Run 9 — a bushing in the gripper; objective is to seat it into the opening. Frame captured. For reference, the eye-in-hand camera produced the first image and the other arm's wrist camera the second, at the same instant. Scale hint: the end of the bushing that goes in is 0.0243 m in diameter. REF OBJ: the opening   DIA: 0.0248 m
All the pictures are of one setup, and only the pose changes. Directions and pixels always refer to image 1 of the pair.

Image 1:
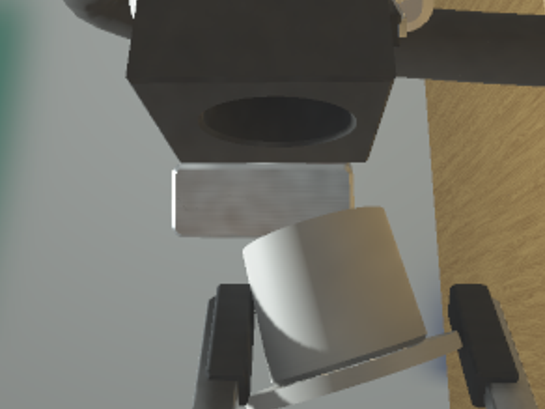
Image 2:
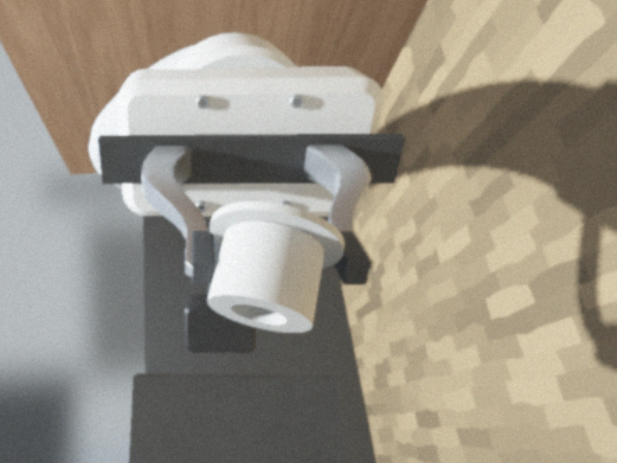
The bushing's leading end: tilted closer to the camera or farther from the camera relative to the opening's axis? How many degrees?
0°

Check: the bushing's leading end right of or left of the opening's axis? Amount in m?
Right, 0.0059 m

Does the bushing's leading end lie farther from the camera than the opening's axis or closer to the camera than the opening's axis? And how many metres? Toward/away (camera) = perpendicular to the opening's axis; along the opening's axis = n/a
Farther, 0.0092 m

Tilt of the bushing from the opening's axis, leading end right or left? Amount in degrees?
Left, 15°

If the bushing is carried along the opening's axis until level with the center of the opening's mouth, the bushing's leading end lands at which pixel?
(311, 141)

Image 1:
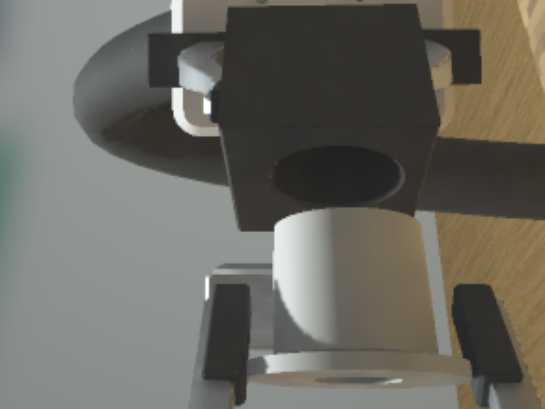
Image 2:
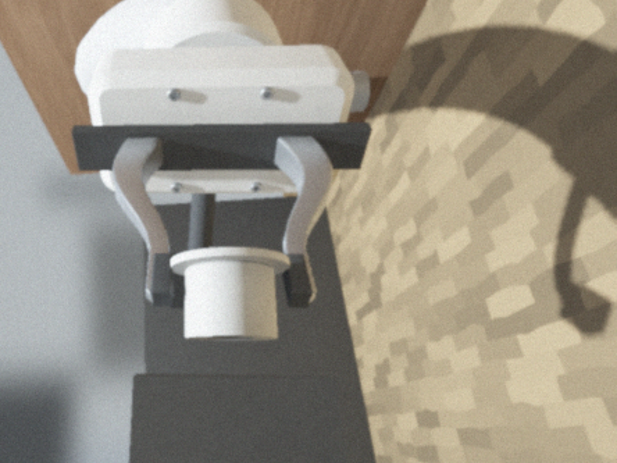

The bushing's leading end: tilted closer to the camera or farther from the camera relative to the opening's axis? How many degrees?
Closer, 7°

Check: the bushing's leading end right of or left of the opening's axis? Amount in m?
Right, 0.0014 m

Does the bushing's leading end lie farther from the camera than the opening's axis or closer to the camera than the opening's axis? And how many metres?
Closer, 0.0086 m

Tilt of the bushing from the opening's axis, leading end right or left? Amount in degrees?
0°

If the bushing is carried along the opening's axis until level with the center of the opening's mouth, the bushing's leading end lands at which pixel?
(341, 157)

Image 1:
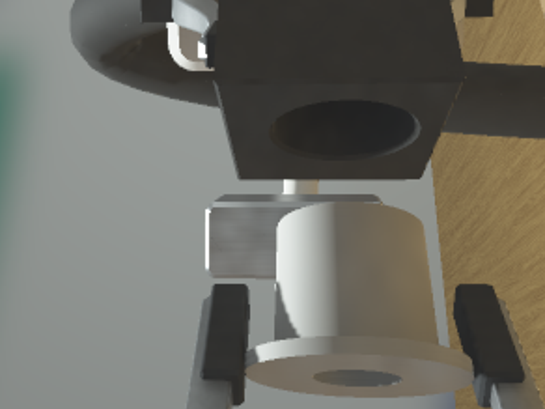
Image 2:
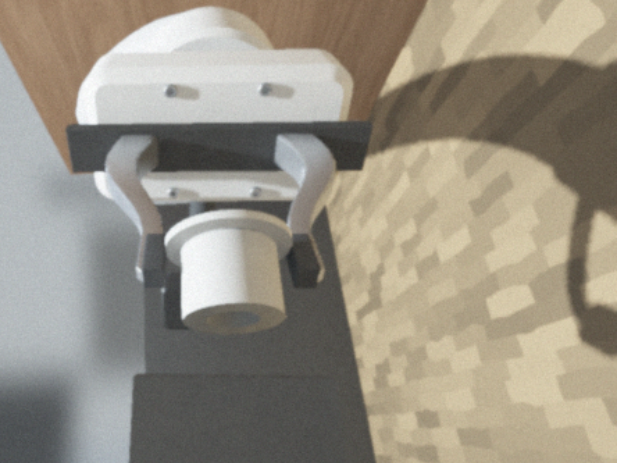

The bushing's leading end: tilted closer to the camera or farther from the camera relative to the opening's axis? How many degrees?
Farther, 5°

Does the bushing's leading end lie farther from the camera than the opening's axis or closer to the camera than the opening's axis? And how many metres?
Farther, 0.0060 m

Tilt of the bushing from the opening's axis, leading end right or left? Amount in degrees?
Right, 1°

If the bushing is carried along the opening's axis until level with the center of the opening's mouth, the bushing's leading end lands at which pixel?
(344, 146)
